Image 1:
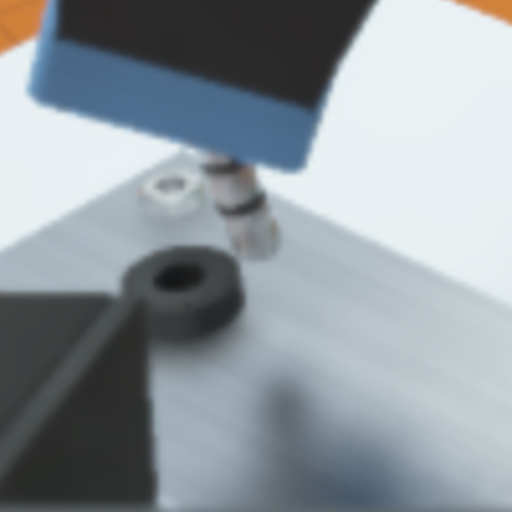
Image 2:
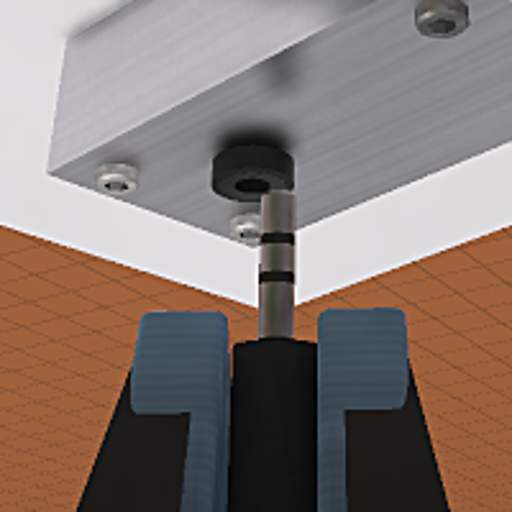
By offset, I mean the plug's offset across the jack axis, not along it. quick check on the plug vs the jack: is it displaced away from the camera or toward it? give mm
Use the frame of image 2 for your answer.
toward the camera, 7 mm
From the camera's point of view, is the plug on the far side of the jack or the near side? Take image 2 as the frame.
The near side
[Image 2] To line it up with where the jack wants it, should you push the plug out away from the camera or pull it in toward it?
Push out
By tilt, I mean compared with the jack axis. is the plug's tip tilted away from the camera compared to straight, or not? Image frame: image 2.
no
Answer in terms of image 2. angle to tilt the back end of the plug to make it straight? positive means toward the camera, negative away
+10°
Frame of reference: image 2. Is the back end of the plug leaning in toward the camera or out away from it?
away
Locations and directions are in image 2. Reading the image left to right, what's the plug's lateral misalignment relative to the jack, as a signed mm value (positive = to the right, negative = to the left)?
+3 mm
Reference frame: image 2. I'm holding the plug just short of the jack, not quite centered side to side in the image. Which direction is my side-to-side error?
Rightward.
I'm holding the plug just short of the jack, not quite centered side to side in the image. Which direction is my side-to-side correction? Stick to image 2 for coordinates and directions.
Leftward.
